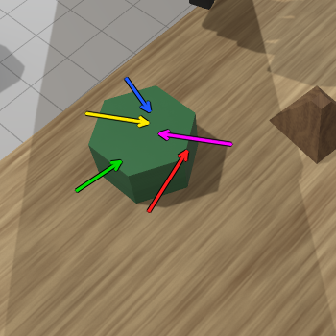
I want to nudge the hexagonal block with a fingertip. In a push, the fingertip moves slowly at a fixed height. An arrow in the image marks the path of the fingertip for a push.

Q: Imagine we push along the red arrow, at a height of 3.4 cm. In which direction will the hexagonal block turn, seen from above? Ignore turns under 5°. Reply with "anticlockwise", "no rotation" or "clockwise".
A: anticlockwise

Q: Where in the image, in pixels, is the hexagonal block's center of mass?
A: [146, 144]

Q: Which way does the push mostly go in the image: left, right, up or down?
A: up

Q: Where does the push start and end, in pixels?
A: From [148, 211] to [186, 151]
